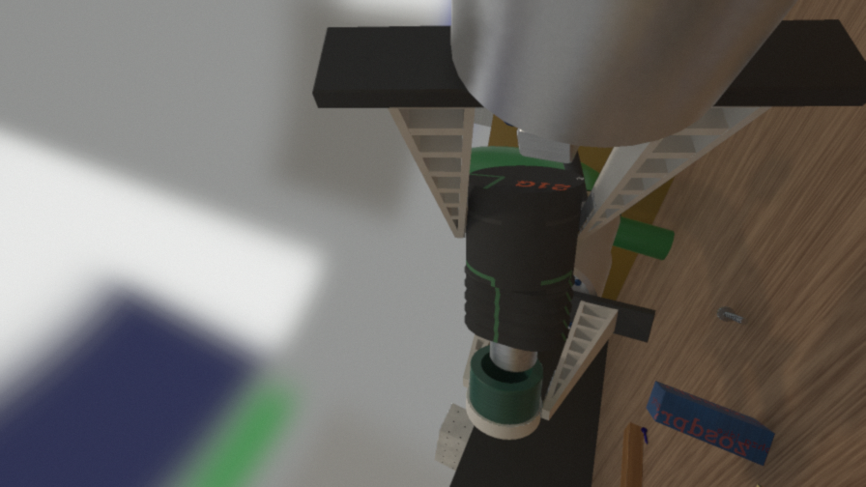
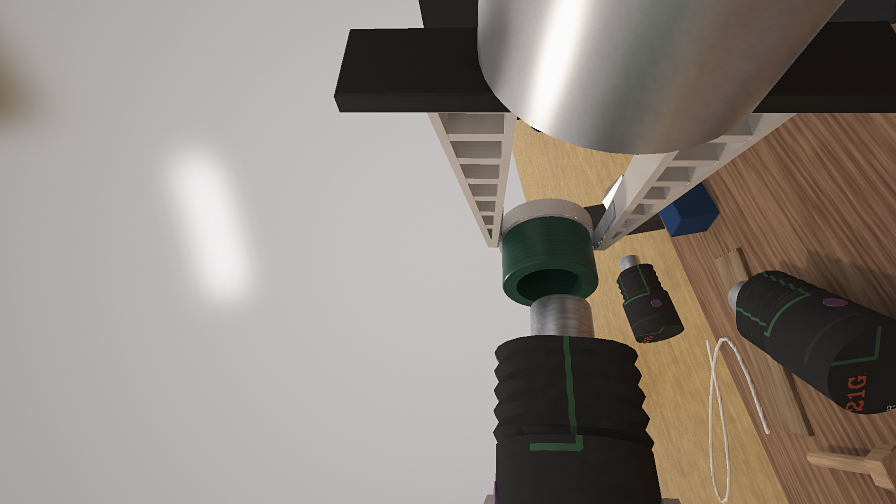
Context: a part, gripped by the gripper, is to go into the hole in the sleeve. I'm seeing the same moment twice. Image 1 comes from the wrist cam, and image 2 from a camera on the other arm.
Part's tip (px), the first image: (512,356)
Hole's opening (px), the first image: (506,365)
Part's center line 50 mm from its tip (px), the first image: (517,269)
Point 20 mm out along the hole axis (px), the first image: (509,333)
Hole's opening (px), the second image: (549,286)
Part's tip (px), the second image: (559,307)
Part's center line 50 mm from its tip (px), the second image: (570,443)
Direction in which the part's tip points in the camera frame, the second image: [0.09, -0.81, 0.57]
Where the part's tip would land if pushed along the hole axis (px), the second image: (557,289)
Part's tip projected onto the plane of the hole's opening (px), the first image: (511,369)
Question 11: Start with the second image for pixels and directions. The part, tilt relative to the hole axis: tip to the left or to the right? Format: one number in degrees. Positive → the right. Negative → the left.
2
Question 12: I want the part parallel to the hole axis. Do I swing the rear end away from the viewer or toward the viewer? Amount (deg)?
0°
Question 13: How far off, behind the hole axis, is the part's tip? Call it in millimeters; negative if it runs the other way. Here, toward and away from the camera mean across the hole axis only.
3
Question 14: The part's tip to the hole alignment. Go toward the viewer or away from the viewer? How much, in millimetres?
Toward, 3 mm
